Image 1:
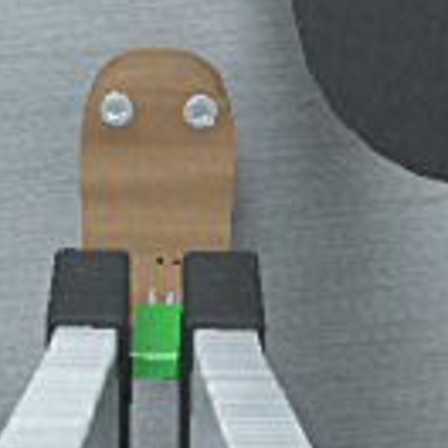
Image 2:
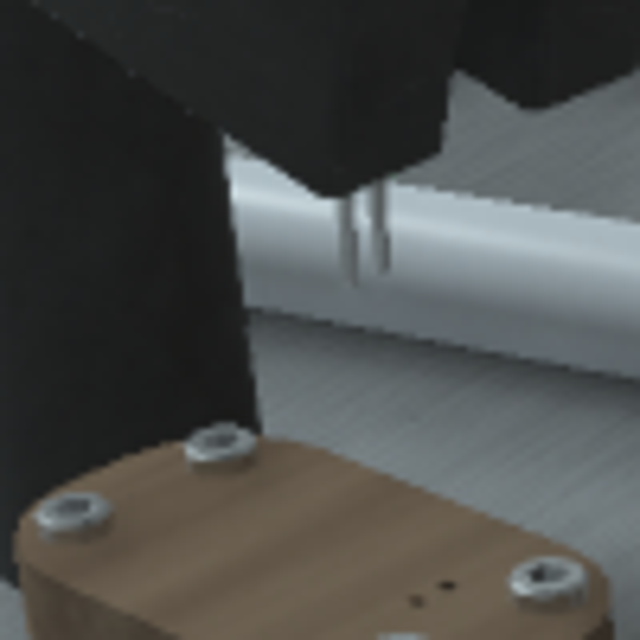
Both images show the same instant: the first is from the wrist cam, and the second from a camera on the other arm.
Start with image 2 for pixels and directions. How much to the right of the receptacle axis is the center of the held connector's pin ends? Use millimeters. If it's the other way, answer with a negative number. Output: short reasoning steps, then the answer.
Tip at [366, 278], receptacle at [433, 592]
Gap along the axis ≈ 20.5 mm
Pushed straight in, it lands at [390, 586]
Its miss has a component of 42.6 px to the left
Scale that way ≈ 16.2 px/mm
Offset = 42.6 / 16.2 = 2.6 mm
Final answer: -2.6
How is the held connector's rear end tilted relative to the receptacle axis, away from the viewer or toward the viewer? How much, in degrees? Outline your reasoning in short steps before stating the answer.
If it were straight, the held connector would be seen about 67° from end-on
It's seen about 63° from end-on
Its rear end leans 67 - 63 = 4° toward the viewer, so its tip points away from the viewer
Final answer: Toward, 4°
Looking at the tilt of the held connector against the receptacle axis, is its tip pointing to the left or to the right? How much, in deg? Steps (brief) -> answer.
Tip at [366, 278]
10 mm back along its center line: [356, 123]
If it were straight, that would be at [354, 118]
The difference has a component of 2.1 px to the right
At about 17.32 px/mm, that's 2.1 / 17.32 = 0.1 mm
Its rear end leans asin(0.1 / 10) = 1° that way, so its tip points to the left
Final answer: Left, 1°
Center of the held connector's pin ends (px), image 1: [161, 293]
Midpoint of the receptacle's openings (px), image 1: [168, 262]
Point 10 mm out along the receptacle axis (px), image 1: [168, 285]
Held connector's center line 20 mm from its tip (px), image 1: [154, 360]
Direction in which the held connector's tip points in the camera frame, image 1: [0.03, -0.44, 0.90]
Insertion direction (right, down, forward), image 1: [-0.02, -0.38, 0.92]
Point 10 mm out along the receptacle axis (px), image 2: [423, 445]
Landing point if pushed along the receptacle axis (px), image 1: [161, 246]
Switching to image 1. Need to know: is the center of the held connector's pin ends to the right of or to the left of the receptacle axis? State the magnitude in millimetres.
Left, 1.0 mm
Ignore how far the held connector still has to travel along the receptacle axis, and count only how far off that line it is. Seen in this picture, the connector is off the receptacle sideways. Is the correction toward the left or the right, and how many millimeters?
Toward the right, 1.0 mm
